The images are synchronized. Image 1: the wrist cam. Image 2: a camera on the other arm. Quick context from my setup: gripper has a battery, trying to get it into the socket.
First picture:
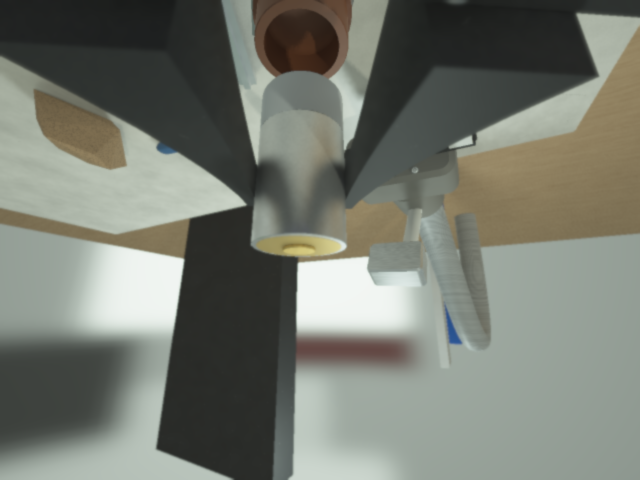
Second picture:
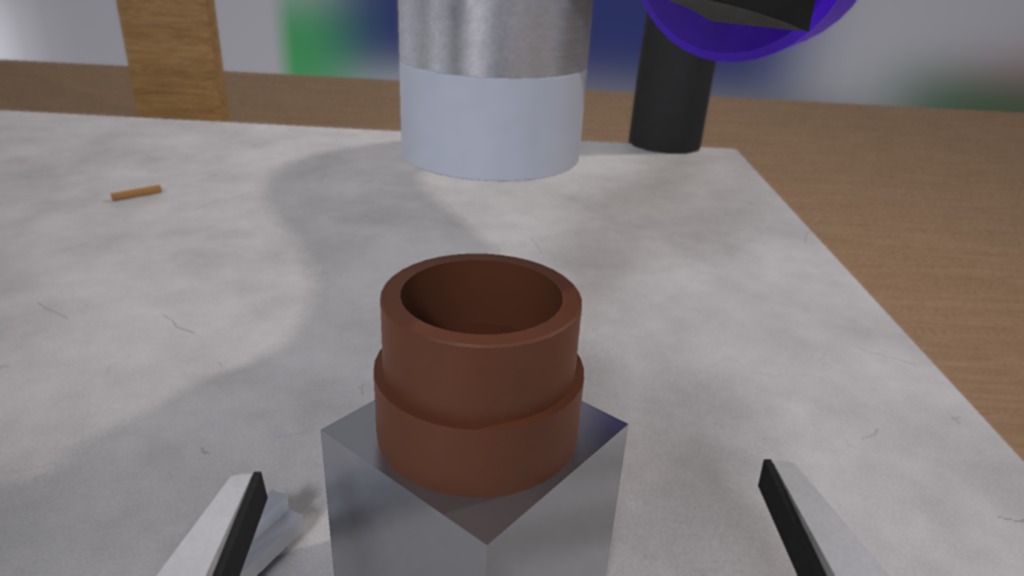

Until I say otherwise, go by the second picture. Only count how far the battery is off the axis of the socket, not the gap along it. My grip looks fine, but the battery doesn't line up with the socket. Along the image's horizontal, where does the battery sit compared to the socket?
To the right of it.

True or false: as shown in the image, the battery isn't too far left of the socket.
True

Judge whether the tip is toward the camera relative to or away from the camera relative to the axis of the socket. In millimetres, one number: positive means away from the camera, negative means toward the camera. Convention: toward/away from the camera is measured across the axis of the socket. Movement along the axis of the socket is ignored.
-0.7
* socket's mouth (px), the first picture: [301, 49]
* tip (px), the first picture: [302, 104]
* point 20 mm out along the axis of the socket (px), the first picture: [300, 85]
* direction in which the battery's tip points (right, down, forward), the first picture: [0.01, -0.96, 0.28]
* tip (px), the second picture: [490, 154]
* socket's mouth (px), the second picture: [481, 293]
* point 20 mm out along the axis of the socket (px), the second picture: [484, 201]
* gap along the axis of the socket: 29.6 mm
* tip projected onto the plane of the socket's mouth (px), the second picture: [485, 295]
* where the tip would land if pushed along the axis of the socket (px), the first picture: [304, 49]
